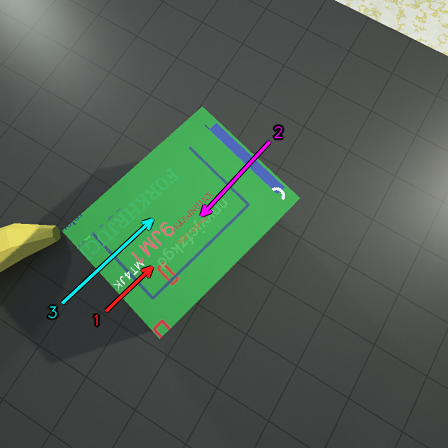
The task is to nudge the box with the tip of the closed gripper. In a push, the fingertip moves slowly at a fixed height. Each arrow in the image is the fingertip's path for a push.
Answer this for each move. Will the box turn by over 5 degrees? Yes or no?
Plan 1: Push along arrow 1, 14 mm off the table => No
